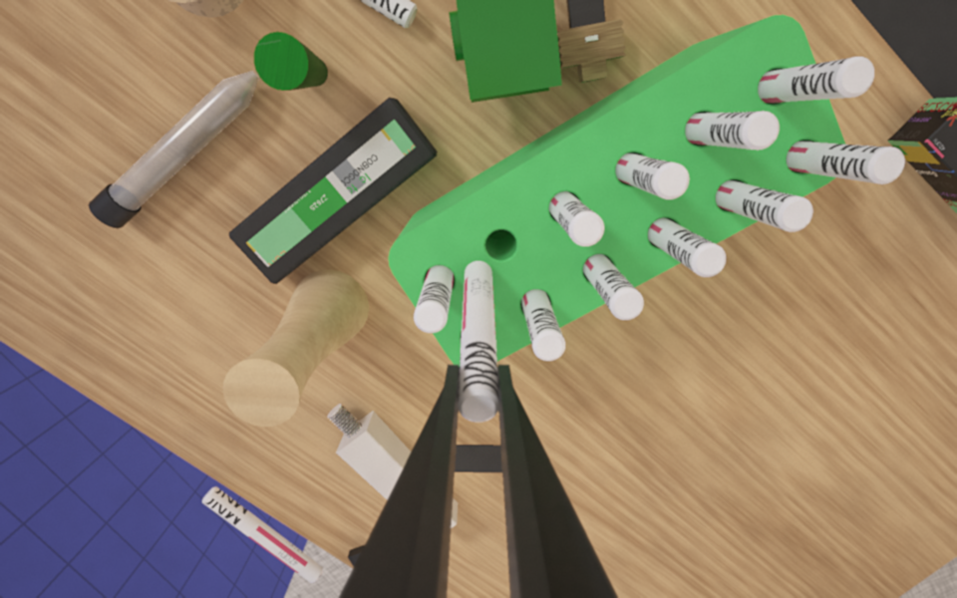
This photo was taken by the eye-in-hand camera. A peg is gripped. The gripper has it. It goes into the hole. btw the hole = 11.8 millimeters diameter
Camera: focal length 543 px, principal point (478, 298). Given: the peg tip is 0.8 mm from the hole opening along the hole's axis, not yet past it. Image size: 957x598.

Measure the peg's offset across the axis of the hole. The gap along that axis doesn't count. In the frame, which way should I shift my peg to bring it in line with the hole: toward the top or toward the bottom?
top
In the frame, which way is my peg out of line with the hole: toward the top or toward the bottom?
bottom
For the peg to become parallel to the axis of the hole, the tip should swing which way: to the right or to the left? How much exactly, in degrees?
0°
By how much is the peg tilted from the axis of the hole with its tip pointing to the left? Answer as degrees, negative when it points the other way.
0
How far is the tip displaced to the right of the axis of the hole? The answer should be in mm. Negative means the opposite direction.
-8.4
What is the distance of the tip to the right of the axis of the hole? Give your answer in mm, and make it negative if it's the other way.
-8.4
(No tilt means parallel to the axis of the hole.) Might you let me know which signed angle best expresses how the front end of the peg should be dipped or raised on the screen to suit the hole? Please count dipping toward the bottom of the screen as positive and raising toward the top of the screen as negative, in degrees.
+9°
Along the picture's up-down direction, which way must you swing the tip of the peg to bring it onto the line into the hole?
Downward
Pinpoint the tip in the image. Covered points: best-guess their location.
(478, 272)
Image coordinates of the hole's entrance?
(501, 245)
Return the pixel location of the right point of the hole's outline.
(517, 245)
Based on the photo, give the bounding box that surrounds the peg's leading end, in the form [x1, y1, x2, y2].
[467, 262, 489, 282]
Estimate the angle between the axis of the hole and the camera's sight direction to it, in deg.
13
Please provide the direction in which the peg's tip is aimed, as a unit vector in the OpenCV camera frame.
[0.00, -0.45, 0.89]
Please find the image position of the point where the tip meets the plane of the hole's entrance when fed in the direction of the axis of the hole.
(478, 271)
